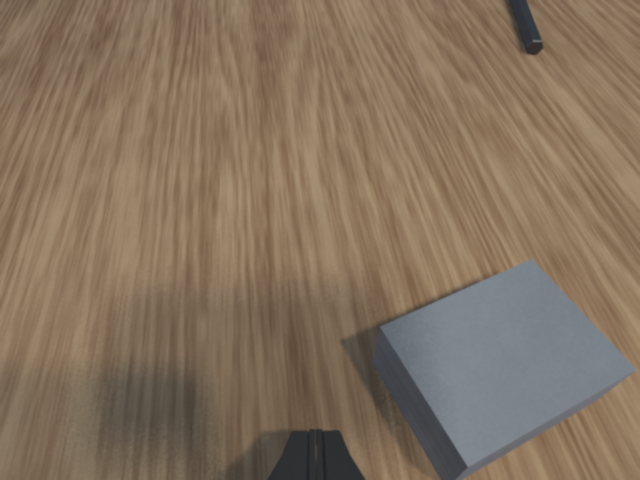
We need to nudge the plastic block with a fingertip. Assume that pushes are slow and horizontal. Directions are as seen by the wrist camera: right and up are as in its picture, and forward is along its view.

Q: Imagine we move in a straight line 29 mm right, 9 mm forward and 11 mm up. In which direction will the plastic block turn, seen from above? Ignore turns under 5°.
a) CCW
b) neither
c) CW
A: b

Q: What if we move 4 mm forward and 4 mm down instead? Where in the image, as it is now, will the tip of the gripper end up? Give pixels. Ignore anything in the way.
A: (315, 463)
